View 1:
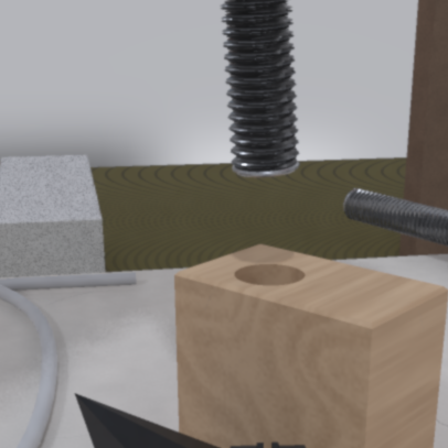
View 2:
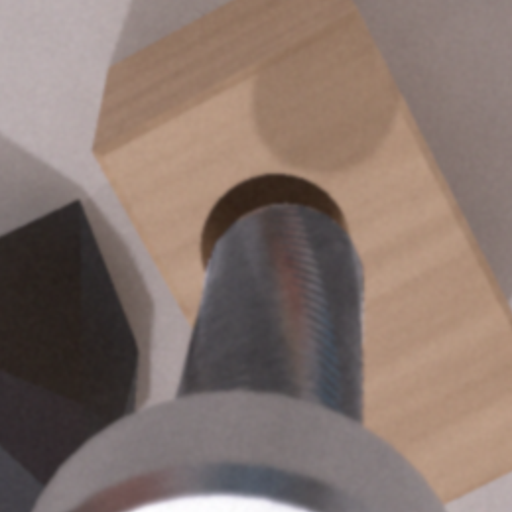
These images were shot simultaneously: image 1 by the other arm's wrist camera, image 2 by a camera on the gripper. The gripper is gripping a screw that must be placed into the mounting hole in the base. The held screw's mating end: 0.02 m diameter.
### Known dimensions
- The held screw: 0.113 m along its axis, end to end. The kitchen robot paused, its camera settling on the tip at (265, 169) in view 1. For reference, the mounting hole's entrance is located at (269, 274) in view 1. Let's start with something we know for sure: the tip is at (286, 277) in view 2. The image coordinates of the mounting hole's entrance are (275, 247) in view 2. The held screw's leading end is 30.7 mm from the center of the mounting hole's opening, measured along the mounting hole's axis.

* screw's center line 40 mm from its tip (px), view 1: (257, 21)
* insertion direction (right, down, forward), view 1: [-0.01, 0.91, 0.41]
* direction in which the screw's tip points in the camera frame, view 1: [0.06, 0.89, 0.46]
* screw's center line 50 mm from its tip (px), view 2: (267, 415)
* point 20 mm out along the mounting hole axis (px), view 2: (282, 285)
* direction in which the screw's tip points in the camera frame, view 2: [0.07, -0.34, 0.94]
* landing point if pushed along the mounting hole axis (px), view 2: (276, 220)
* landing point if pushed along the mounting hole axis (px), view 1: (264, 270)
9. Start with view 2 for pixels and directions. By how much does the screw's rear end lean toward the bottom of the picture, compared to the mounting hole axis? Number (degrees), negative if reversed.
1
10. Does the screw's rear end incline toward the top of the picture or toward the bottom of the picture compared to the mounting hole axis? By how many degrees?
down, 1°
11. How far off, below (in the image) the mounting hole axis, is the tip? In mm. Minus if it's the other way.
-3.9
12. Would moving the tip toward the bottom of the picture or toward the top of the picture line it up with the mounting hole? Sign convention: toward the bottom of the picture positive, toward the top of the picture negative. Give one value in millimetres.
3.9
